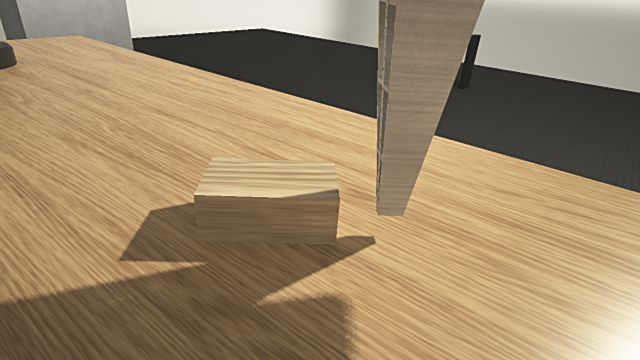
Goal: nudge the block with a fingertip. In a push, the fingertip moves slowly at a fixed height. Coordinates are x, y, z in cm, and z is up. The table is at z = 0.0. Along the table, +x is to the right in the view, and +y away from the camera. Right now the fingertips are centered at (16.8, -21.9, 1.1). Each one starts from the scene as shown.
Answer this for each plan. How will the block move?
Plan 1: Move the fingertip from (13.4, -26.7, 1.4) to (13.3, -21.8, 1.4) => It slides, and turns counterclockwise by about 20° (seen from above).
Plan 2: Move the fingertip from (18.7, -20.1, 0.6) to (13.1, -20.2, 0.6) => It slides, and turns counterclockwise by about 5° (seen from above).
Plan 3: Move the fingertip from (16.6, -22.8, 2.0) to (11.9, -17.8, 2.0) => It slides, and turns counterclockwise by about 35° (seen from above).
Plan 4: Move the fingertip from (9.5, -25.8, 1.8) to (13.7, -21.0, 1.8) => It slides, and turns counterclockwise by about 30° (seen from above).
